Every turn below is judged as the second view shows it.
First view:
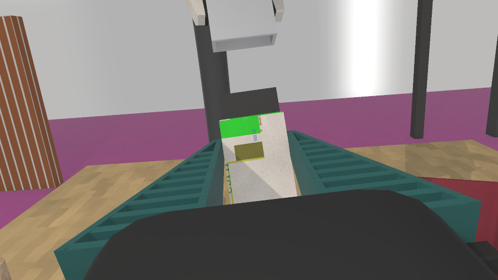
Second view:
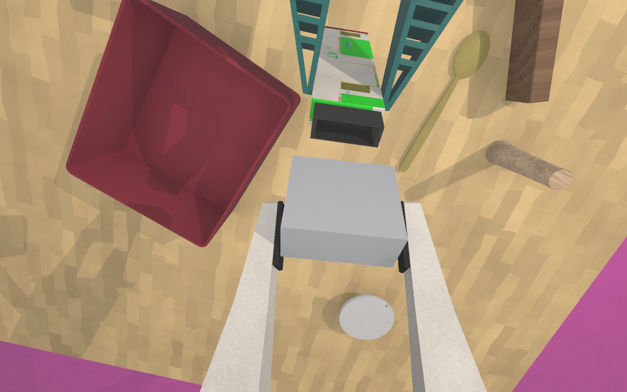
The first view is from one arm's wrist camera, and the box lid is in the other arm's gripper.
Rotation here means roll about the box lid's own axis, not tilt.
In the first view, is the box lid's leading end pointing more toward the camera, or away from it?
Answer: Toward
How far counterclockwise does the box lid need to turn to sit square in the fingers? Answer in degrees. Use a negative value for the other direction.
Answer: +8.6
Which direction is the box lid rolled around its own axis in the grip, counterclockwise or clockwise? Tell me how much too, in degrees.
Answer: Clockwise, 8.6 deg
